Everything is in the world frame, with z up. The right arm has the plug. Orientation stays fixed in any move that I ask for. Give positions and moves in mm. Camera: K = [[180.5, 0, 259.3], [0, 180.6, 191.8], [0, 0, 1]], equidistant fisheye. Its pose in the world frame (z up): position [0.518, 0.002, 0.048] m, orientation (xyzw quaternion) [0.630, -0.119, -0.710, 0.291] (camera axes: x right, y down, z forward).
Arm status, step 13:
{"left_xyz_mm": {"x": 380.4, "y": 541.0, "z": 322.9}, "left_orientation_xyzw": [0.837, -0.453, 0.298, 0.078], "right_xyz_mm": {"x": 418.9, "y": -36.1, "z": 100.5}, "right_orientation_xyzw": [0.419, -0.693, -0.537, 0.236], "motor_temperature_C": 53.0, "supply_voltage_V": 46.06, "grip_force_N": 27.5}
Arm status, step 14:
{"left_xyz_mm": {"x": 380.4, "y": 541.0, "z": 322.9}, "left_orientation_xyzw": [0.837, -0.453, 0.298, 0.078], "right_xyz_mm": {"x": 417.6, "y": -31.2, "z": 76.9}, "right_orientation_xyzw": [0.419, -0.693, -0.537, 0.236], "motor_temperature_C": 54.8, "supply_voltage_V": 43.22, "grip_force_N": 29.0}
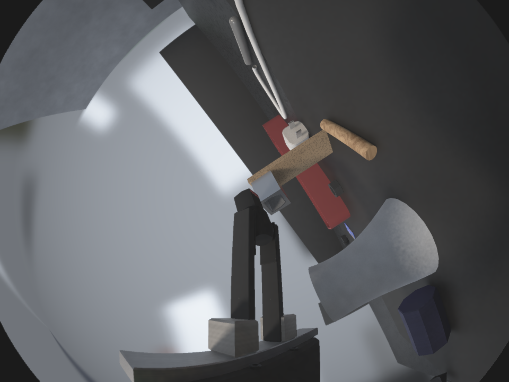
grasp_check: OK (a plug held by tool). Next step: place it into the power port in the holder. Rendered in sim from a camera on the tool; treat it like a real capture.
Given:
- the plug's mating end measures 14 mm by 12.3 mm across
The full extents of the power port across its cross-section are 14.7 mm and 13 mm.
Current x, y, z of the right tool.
{"x": 417.6, "y": -31.2, "z": 76.9}

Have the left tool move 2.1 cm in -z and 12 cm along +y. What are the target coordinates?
{"x": 380.4, "y": 661.0, "z": 301.9}

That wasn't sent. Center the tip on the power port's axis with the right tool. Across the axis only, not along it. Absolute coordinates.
{"x": 404.2, "y": -51.6, "z": 65.0}
